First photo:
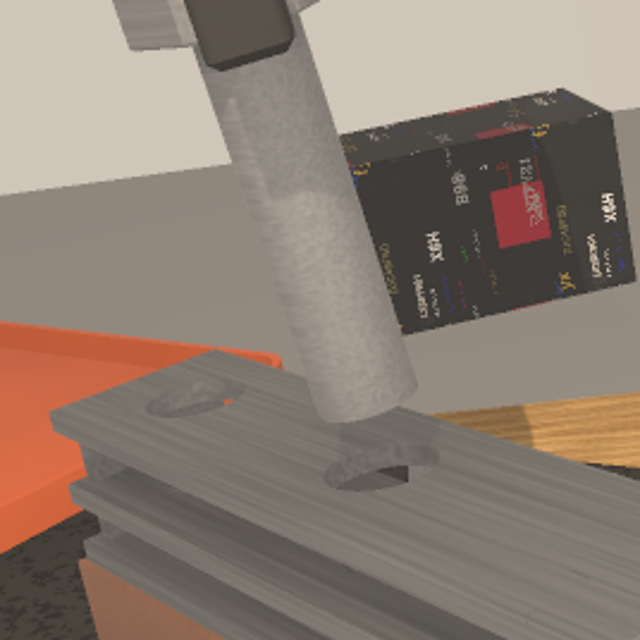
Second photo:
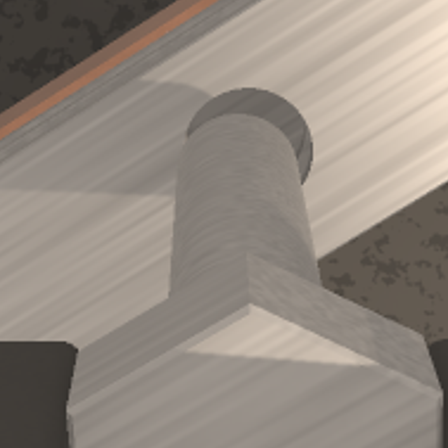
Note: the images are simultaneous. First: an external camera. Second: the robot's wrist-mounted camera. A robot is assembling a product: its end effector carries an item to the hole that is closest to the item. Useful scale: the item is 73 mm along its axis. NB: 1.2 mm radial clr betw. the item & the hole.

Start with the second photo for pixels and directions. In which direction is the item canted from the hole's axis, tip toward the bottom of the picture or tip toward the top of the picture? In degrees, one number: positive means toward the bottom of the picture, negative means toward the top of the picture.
-6.4
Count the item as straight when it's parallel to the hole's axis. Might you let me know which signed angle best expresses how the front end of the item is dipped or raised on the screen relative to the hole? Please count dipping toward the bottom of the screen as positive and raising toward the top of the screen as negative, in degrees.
-6.4°
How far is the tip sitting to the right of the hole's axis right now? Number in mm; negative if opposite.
-2
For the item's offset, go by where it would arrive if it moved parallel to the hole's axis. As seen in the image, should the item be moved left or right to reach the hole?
Right
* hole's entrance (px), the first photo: (381, 465)
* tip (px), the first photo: (368, 398)
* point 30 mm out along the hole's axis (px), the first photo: (345, 288)
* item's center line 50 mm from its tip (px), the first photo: (268, 99)
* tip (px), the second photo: (237, 171)
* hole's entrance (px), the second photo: (248, 151)
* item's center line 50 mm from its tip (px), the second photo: (249, 354)
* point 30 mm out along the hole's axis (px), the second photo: (253, 209)
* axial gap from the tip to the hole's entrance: 11 mm
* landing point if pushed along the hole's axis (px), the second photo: (236, 152)
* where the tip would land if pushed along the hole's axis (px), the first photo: (381, 462)
